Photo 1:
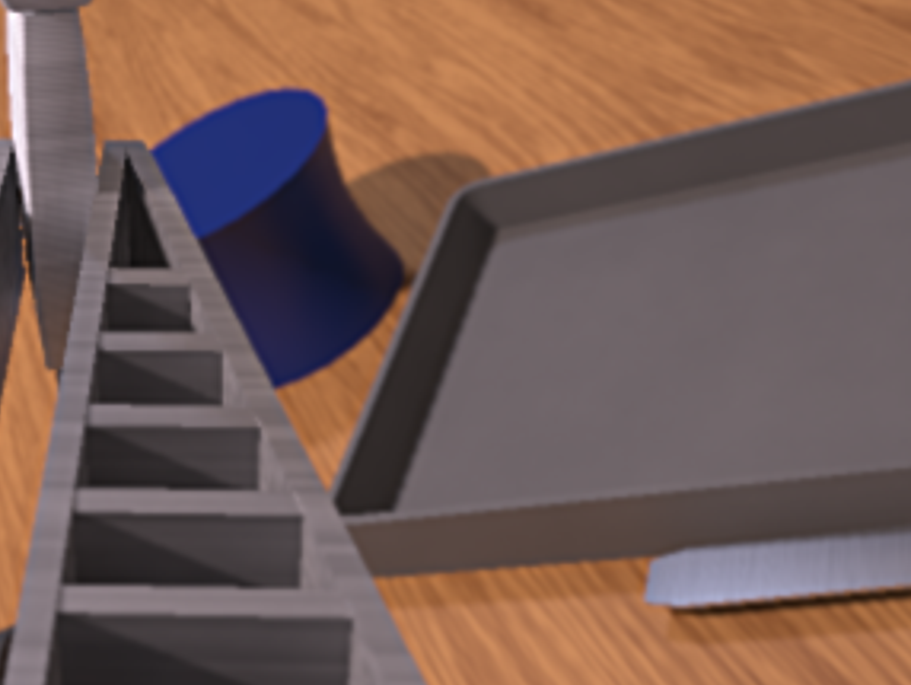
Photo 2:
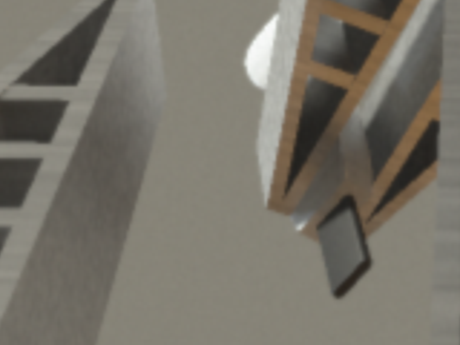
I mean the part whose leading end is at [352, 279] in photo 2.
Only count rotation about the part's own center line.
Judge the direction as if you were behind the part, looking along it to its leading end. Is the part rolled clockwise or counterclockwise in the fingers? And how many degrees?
Counterclockwise, 12.9°
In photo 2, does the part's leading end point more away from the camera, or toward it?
Toward
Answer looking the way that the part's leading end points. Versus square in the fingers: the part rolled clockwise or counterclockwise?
Counterclockwise
